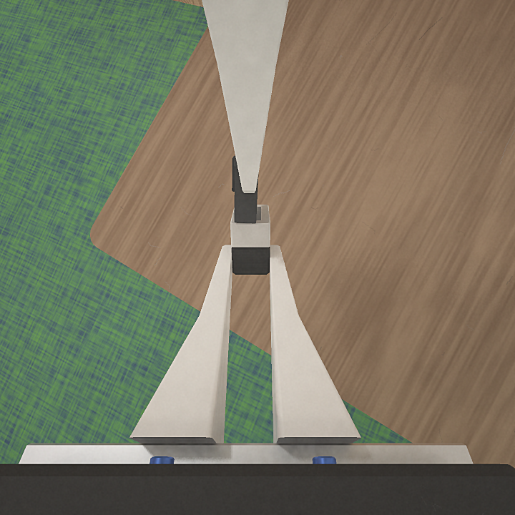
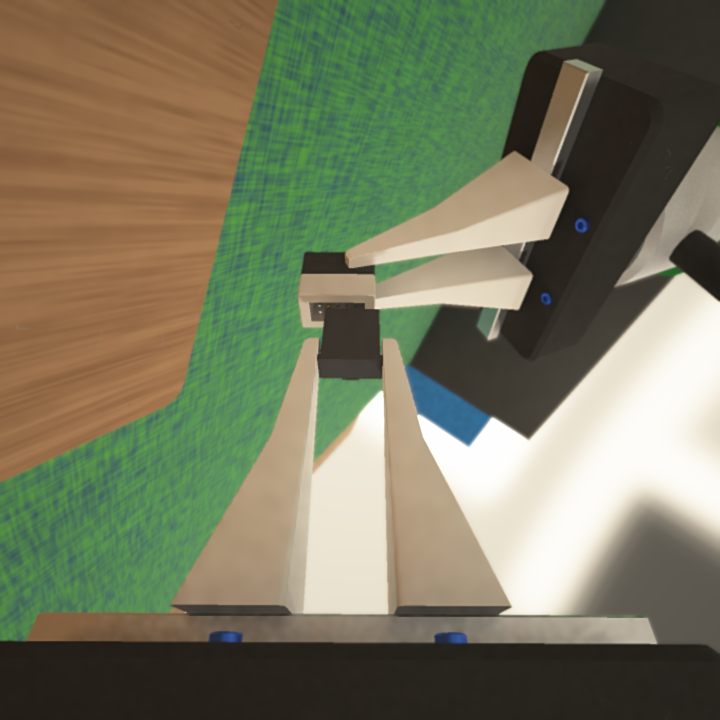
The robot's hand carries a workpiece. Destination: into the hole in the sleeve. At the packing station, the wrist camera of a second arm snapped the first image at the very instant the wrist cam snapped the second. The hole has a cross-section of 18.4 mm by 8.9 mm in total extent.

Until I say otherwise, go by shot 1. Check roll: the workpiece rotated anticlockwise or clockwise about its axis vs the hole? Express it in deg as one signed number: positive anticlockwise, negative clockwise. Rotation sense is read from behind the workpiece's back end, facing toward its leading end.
0.0
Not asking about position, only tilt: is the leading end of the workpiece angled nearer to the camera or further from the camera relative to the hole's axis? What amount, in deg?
0.6 deg nearer
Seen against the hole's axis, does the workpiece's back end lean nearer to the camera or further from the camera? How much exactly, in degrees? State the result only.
0.6 deg further
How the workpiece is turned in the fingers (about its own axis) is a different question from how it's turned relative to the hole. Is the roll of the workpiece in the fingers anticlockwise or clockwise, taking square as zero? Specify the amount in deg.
0.0 deg
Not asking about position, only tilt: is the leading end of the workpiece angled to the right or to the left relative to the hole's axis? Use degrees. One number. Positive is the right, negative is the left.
-2.9
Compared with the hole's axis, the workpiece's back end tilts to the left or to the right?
Right
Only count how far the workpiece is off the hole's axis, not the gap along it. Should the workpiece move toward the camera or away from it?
away
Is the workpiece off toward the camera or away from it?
toward
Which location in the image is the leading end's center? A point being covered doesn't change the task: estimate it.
(246, 215)
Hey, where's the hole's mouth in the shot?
(251, 213)
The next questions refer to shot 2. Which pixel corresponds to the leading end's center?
(352, 317)
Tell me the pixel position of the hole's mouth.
(337, 312)
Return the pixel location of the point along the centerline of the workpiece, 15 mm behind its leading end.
(351, 349)
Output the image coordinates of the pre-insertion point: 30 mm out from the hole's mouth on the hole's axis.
(333, 384)
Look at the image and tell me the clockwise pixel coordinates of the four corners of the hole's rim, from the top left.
(308, 302), (364, 302), (364, 321), (311, 321)
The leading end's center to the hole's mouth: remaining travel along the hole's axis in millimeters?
0 mm
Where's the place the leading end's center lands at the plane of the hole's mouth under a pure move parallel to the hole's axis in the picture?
(352, 316)
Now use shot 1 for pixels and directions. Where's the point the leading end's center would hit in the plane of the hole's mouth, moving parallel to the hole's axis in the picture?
(246, 216)
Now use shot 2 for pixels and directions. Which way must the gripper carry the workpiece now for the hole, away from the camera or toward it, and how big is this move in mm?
Toward the camera, 2 mm.
